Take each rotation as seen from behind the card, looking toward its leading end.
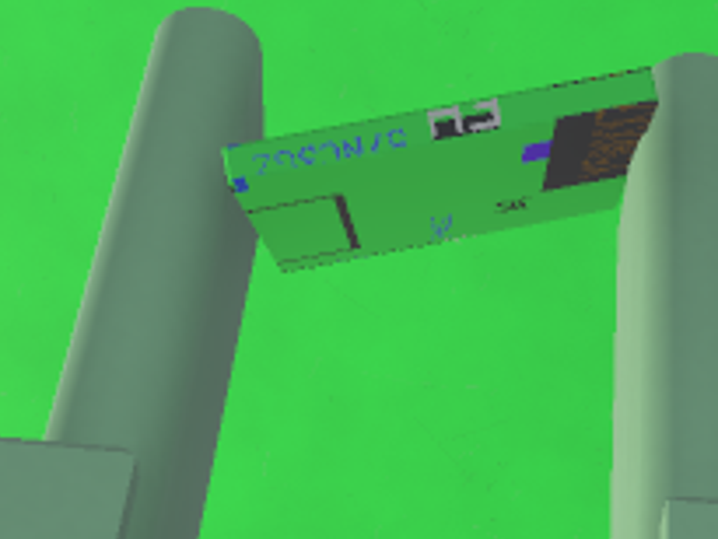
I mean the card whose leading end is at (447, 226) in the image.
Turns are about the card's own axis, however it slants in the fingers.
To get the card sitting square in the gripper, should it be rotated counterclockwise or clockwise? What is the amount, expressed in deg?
16 degrees clockwise
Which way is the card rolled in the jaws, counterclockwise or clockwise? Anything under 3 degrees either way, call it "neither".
counterclockwise
